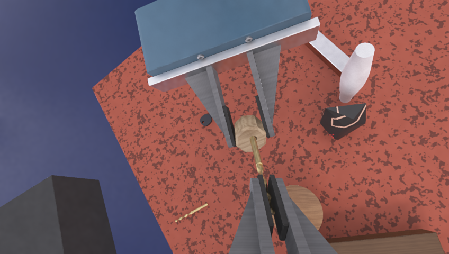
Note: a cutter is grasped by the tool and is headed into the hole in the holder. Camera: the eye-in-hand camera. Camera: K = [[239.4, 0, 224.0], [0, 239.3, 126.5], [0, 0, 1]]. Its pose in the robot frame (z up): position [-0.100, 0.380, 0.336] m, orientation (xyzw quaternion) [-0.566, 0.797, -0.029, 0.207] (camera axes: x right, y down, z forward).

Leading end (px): (252, 137)
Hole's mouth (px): (254, 138)
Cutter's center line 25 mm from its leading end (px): (259, 165)
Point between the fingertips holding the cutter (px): (264, 181)
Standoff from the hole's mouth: 3.3 mm
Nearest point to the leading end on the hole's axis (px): (254, 141)
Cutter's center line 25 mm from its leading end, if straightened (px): (258, 164)
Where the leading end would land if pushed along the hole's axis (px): (251, 135)
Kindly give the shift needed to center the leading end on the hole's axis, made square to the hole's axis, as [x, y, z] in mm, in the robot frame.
[-2.0, -0.4, -2.5]
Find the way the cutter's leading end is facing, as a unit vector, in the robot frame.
[0.82, 0.01, -0.58]
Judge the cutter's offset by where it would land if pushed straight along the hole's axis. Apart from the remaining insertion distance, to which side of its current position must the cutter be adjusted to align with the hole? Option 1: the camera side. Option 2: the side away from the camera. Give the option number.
2
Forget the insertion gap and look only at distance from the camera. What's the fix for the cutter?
Move it away from the camera.
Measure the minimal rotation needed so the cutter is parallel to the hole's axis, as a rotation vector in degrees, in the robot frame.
[0, 3, 0]
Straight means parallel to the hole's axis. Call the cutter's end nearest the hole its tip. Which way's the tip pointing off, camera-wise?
Toward the camera.
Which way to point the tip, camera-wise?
Away from the camera.
